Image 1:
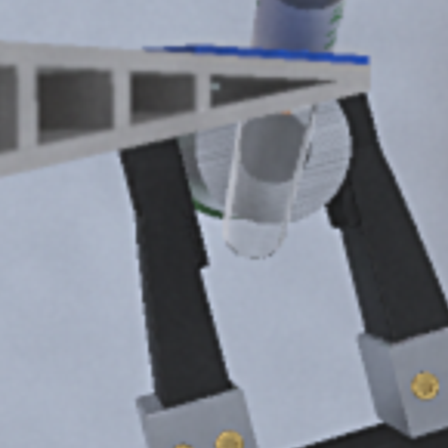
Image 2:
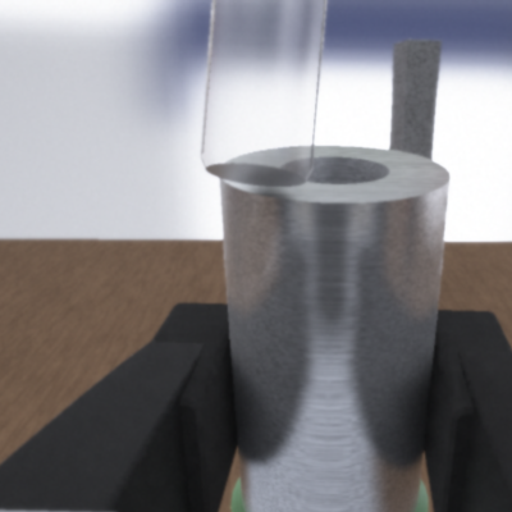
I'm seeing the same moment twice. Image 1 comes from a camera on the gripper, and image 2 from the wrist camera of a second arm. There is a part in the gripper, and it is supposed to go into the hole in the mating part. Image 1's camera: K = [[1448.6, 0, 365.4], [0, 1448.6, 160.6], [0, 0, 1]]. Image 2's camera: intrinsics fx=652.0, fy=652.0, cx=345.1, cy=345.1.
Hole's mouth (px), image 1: (274, 146)
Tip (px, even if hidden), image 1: (253, 231)
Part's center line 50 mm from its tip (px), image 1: (286, 74)
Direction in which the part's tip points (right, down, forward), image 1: [-0.15, 0.44, 0.88]
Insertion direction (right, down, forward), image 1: [-0.23, -0.01, 0.97]
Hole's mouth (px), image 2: (335, 169)
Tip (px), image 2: (256, 175)
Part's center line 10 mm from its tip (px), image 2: (265, 64)
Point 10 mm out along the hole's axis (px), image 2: (336, 70)
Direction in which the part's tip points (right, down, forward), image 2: [-0.09, 1.00, 0.04]
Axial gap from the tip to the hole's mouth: 2.2 mm
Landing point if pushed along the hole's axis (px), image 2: (257, 199)
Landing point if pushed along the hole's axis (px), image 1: (251, 231)

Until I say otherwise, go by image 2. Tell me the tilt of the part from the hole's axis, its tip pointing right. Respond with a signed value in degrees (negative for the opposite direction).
-6

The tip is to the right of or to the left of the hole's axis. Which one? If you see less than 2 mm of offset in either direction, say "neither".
Left

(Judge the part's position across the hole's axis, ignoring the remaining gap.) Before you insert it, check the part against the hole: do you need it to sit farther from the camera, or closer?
Farther

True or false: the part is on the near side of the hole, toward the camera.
True

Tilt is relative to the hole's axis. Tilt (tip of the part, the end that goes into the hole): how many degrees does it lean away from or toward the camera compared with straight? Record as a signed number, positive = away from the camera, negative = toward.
-27°

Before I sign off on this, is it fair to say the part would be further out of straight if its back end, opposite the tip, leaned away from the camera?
Yes

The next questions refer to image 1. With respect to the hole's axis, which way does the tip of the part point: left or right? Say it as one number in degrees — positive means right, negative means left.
+3

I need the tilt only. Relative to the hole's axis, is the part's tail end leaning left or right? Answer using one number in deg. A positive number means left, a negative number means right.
+3
